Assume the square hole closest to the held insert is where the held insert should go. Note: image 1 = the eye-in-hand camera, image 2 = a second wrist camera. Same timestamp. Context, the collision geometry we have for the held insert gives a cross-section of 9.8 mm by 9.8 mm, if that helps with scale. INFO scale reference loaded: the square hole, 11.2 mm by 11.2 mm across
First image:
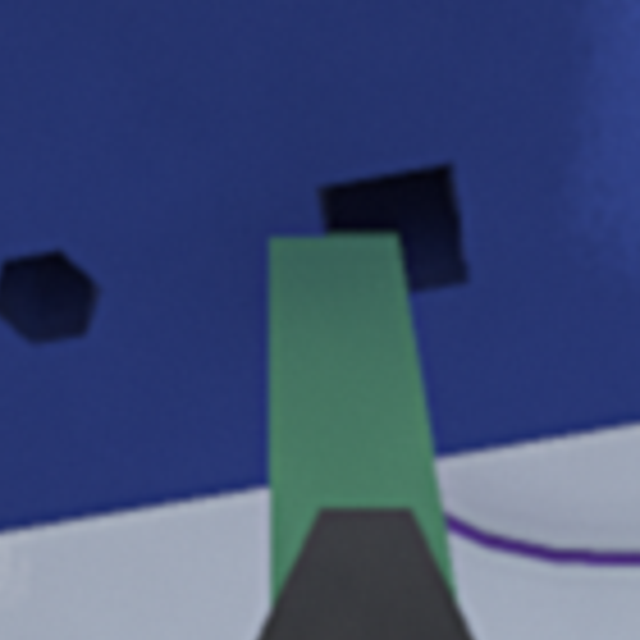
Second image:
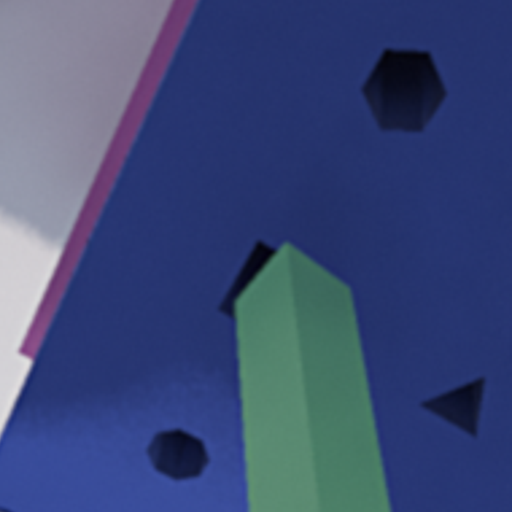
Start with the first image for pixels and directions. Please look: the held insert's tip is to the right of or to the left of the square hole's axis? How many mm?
5.4 mm left
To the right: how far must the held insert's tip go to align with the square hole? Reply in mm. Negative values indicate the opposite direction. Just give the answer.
5.4
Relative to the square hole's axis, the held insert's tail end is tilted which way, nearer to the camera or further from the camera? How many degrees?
10° nearer
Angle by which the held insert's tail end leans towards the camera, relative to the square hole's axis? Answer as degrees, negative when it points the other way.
10
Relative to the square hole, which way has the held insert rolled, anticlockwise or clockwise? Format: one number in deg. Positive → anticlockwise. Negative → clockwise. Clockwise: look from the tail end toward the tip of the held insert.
-9
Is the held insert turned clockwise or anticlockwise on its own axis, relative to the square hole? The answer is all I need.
clockwise
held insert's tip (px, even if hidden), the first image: [334, 294]
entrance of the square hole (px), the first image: [394, 236]
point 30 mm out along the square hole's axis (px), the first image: [429, 454]
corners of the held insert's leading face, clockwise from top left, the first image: [276, 241], [389, 239], [390, 344], [280, 347]
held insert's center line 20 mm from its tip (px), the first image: [343, 402]
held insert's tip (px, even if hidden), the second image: [292, 292]
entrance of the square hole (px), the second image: [275, 298]
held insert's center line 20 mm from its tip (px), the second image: [305, 398]
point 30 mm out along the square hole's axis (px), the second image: [252, 435]
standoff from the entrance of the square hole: 7.1 mm
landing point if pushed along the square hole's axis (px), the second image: [296, 264]
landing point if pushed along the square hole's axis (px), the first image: [329, 248]
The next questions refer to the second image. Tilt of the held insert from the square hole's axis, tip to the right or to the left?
left
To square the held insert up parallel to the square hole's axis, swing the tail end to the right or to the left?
left
